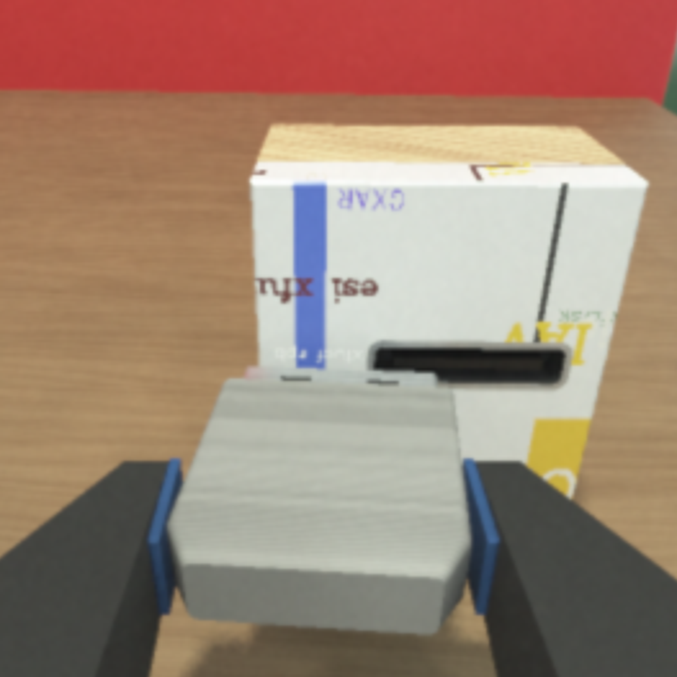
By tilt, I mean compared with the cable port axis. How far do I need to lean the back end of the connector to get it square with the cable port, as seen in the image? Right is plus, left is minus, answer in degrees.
3°
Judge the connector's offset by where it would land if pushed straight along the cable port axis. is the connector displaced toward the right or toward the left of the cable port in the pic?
toward the left
